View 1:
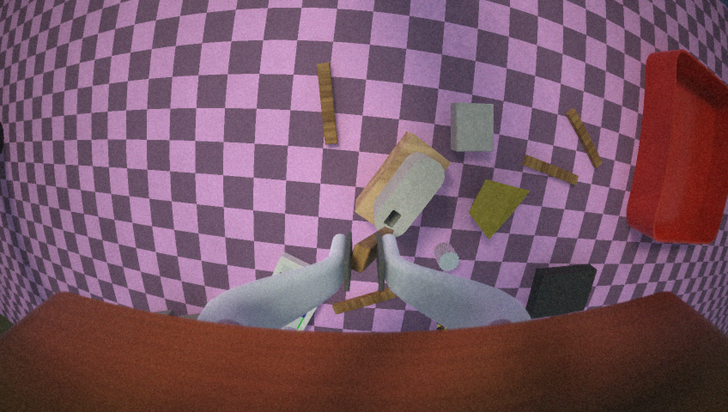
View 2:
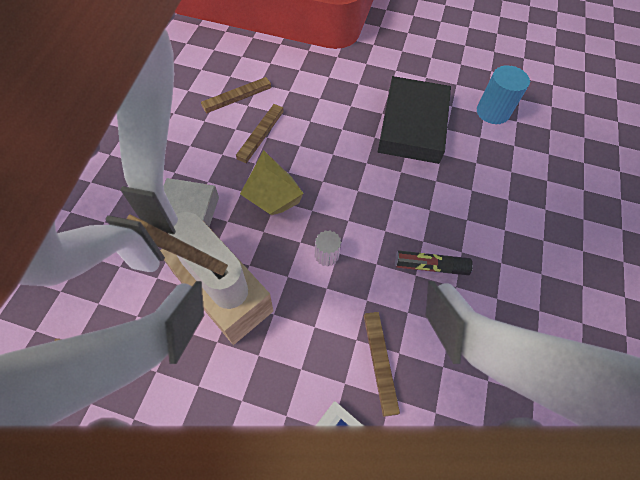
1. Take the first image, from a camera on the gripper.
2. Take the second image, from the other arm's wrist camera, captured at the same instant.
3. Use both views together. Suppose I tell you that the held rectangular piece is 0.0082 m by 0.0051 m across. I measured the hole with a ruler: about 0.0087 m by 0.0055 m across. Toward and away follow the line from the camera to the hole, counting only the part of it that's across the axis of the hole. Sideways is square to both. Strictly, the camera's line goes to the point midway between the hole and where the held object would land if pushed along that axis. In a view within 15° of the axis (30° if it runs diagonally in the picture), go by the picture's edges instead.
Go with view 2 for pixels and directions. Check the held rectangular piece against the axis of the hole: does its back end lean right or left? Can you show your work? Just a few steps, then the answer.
Tip at (218,266)
30 mm back along its center line: (178,247)
If it were straight, that would be at (203,232)
The difference has a component of 28.6 px left
At about 2.9 px/mm, that's 28.6 / 2.9 = 9.9 mm
Its back end leans asin(9.9 / 30) = 19° that way, so its tip points right
Answer: Left
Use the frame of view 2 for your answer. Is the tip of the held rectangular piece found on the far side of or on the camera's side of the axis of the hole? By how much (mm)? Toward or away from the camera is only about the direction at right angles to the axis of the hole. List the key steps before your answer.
View 2: tip at (218,266), hole at (218,269)
View 1: tip at (386,236), hole at (392,219)
Let g be the gap along the axis, d the offset away from view 2's camera, and s the offset to the right in view 2
s ≈ 0.4 mm
In view 2 it looks 1.2 mm out along the axis: 0.44 g + 0.9 d = 1.2
In view 1 it looks 7.1 mm out along the axis: 0.33 g - 0.36 d + 0.87 s = 7.1
Solving: g = 14.3 mm, d = -5.7 mm
Answer: 5.7 mm to the camera's side
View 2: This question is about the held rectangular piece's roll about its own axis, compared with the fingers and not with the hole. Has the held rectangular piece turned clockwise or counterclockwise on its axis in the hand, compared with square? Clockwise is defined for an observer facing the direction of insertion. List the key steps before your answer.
Across its tip, its midline runs from (215,272) to (221,261)
Square in the fingers, that would run from (217,272) to (219,260)
So it's rolled about 19° clockwise
Answer: Clockwise
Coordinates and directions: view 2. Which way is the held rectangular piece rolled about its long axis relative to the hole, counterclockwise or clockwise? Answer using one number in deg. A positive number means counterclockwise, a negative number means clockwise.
+18
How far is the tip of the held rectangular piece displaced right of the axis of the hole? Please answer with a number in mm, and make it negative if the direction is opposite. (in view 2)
+0.4
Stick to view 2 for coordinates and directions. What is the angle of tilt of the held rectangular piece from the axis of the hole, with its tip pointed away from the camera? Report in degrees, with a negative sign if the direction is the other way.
+2
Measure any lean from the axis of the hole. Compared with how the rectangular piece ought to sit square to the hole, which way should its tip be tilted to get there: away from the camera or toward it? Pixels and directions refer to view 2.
Toward it
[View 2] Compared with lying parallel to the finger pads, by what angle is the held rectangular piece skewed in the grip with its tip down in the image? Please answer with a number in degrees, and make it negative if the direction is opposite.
-13
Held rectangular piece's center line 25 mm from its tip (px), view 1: (376,244)
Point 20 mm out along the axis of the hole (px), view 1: (396,232)
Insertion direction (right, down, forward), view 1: [0.00, -0.27, 0.96]
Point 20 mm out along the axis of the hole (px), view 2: (209,250)
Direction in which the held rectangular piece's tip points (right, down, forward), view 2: [0.25, 0.28, 0.93]
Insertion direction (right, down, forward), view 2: [-0.02, 0.46, 0.89]
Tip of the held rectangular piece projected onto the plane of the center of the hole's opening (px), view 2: (223,279)
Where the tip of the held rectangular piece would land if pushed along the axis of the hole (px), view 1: (384,226)
